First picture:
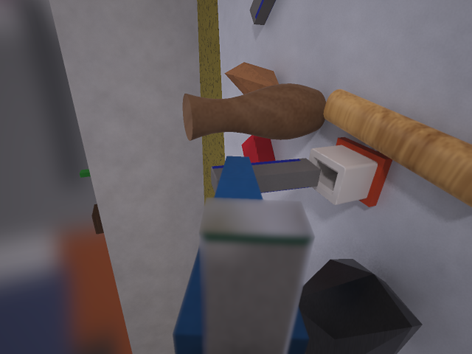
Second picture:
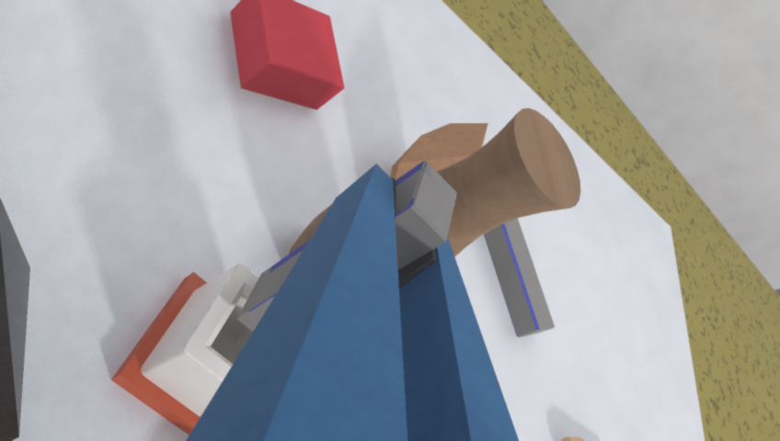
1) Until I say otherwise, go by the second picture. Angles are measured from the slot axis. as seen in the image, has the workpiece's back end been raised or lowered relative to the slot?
it's been raised.
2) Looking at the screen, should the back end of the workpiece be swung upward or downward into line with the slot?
downward
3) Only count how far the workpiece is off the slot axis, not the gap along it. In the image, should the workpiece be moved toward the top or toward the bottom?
Bottom
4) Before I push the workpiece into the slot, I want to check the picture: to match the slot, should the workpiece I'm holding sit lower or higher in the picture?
lower
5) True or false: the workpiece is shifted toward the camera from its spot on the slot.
False
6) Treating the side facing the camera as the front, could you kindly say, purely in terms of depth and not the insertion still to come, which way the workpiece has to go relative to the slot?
Toward the front
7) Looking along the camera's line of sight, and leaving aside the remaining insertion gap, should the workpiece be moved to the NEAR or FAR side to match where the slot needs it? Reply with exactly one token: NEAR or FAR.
NEAR
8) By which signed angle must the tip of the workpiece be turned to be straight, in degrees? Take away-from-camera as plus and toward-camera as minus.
+5°
